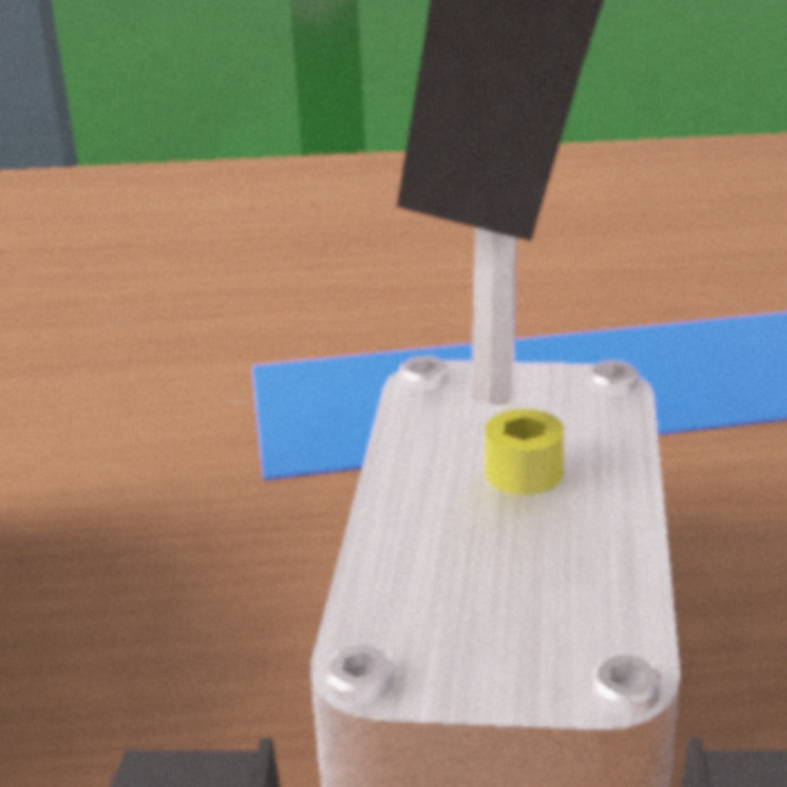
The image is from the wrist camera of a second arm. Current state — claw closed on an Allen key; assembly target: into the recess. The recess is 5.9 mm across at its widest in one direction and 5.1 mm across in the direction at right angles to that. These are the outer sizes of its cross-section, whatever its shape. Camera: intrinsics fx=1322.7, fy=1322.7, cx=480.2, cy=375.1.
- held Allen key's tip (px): (492, 402)
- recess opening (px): (524, 428)
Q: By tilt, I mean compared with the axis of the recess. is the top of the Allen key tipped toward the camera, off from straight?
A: no
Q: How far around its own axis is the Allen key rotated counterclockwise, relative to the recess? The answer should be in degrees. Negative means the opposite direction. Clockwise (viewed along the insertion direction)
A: -3
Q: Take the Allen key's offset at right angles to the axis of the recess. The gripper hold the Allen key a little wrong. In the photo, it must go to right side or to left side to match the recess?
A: Right side
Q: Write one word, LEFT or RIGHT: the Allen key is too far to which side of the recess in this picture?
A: LEFT
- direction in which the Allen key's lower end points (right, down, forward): [-0.02, 0.99, 0.11]
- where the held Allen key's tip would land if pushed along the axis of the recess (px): (492, 431)
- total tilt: 23 degrees
